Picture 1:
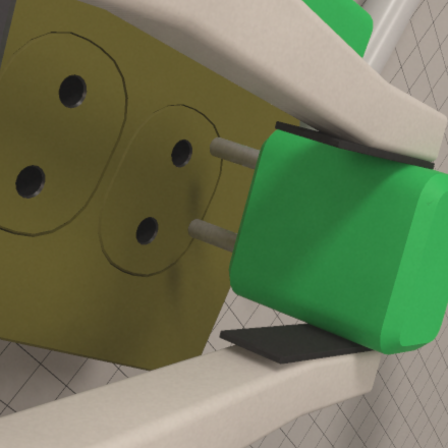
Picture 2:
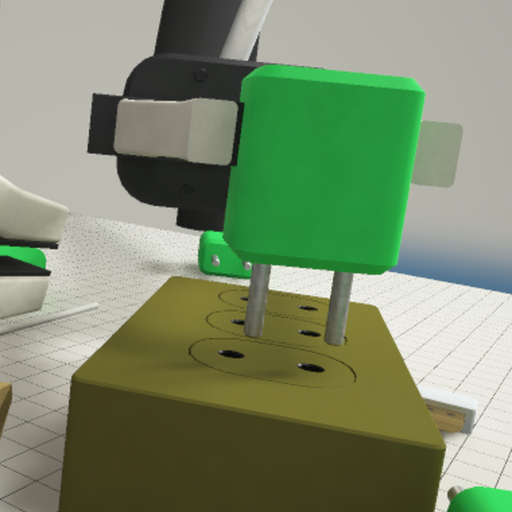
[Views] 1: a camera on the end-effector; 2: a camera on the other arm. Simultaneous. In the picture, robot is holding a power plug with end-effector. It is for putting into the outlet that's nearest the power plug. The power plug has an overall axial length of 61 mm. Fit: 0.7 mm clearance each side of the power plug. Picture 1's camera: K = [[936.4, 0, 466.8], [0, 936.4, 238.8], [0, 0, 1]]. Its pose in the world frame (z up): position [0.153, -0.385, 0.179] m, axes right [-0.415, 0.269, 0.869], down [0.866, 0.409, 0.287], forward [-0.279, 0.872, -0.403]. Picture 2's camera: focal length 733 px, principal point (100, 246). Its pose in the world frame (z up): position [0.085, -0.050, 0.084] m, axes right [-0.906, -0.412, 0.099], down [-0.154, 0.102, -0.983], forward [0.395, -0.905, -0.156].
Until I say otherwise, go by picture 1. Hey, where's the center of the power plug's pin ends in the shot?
(203, 187)
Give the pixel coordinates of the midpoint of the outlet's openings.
(164, 191)
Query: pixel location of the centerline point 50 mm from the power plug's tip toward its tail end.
(391, 252)
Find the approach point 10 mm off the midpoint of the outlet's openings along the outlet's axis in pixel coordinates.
(198, 204)
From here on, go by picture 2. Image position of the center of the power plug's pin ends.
(292, 339)
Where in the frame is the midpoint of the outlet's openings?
(270, 360)
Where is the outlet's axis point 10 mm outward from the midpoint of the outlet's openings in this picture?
(276, 320)
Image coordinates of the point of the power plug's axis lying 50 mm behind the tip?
(324, 125)
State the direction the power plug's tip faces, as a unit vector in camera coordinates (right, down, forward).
[-0.10, 0.98, 0.17]
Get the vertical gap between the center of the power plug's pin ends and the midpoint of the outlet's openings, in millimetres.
6.9 mm
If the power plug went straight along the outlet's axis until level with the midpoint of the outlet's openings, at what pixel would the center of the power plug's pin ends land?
(288, 367)
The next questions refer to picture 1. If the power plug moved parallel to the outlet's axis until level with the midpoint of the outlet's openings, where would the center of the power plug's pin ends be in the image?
(181, 179)
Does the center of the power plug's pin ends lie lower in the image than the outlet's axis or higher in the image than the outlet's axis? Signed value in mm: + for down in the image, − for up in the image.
-4.0
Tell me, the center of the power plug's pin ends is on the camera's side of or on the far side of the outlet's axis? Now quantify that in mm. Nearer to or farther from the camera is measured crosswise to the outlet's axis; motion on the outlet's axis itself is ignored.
far side, 3.6 mm
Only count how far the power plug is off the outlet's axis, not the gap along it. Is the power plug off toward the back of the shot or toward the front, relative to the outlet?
Toward the back
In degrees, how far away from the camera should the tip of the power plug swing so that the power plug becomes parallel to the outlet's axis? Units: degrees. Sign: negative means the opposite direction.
+0.8
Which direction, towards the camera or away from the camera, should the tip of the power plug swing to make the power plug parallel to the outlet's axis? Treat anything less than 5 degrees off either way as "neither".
neither
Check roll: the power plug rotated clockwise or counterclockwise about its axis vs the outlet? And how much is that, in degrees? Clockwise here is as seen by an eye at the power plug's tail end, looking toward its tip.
counterclockwise, 13.8 degrees
